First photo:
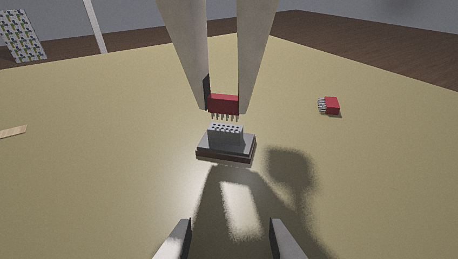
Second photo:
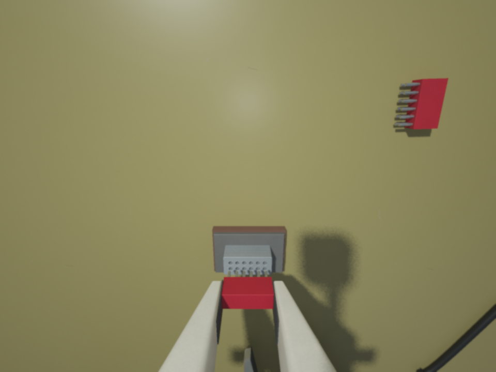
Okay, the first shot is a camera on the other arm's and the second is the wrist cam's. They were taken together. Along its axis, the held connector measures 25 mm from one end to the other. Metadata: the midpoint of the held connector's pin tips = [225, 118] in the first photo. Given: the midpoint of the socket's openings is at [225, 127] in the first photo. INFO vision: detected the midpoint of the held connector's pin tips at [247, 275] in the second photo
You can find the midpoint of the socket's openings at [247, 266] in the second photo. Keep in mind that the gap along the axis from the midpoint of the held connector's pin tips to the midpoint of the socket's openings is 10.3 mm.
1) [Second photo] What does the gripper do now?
It's lined up and straight, so push it straight in.

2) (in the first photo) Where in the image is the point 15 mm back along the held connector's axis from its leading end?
[224, 105]

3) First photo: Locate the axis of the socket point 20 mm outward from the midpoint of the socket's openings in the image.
[224, 110]

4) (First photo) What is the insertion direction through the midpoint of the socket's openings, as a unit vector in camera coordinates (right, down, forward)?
[0.02, 0.82, 0.58]

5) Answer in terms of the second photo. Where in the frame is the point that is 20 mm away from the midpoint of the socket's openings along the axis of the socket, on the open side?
[247, 285]

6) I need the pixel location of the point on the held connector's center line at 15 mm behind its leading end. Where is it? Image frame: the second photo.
[247, 290]

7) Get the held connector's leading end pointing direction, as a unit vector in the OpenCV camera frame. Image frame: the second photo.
[0.00, -0.32, 0.95]

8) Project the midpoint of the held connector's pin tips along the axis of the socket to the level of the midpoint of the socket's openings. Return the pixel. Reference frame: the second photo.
[247, 265]

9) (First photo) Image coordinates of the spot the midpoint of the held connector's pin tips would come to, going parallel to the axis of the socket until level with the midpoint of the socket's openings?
[225, 127]
